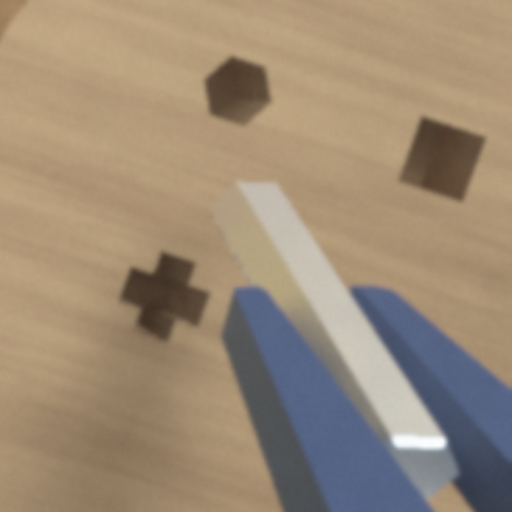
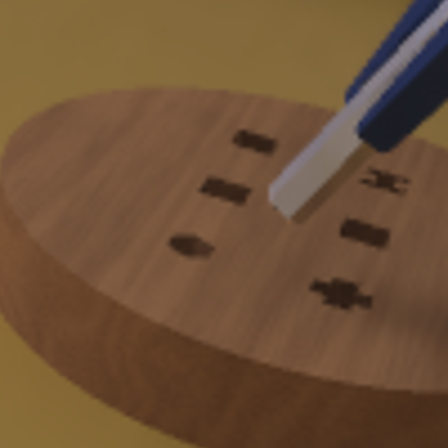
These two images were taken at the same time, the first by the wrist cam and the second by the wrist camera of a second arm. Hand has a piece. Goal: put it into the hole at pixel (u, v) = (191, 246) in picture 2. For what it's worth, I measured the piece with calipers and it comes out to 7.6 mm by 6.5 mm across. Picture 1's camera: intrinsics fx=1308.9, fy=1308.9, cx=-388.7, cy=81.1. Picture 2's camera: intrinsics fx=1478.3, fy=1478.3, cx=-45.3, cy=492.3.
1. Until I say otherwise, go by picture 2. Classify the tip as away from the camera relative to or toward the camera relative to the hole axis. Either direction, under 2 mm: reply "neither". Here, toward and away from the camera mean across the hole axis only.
neither
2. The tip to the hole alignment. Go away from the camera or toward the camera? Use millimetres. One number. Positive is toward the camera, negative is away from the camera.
-1.2
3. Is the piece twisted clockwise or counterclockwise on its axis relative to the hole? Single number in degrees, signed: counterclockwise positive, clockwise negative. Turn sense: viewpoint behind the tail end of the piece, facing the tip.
+18.3
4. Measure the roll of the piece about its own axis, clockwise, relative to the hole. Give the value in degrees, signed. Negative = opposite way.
-18.3
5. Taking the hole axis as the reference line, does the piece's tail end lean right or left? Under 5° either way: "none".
Right
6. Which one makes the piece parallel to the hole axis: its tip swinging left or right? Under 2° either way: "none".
Right
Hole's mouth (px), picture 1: (237, 91)
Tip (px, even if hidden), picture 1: (248, 208)
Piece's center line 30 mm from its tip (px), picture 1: (373, 415)
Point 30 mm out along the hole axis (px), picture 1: (409, 113)
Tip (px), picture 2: (284, 207)
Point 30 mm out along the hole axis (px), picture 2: (244, 56)
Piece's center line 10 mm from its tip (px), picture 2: (331, 158)
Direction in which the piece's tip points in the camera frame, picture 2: [-0.54, 0.58, 0.60]
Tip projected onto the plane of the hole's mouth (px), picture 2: (264, 269)
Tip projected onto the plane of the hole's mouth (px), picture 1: (200, 193)
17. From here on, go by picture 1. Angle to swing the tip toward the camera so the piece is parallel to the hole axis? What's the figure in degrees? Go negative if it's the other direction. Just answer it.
+0.6
